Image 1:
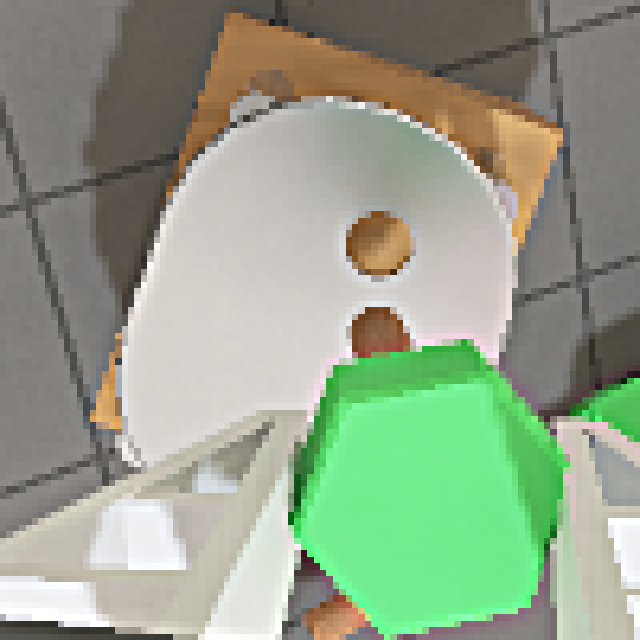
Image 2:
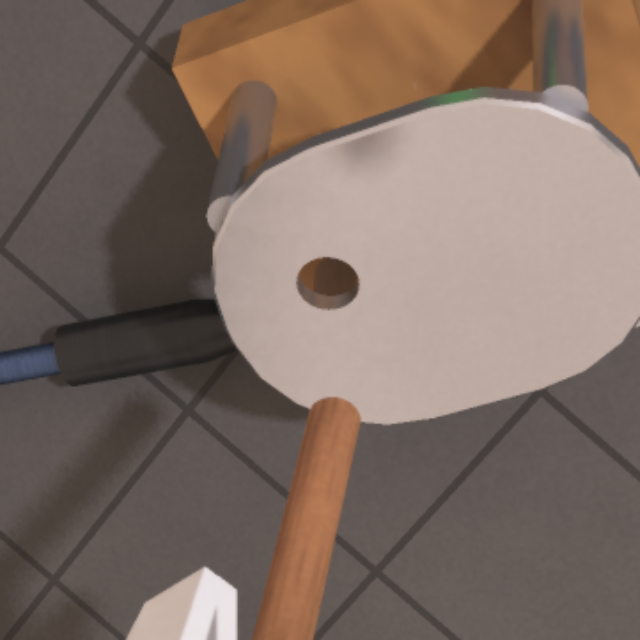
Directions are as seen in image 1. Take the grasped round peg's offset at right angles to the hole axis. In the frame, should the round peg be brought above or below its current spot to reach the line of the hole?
Above
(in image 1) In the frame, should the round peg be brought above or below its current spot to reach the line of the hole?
Above
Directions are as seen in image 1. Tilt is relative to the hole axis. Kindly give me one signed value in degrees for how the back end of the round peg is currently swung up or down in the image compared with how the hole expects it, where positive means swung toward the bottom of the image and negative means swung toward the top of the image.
-2.0°
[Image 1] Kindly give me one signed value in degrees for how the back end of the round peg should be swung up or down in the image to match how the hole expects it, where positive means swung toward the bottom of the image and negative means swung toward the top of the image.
+2.0°
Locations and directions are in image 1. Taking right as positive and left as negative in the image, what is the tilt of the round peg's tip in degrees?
-4.1°
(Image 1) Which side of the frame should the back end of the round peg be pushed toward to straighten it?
Left
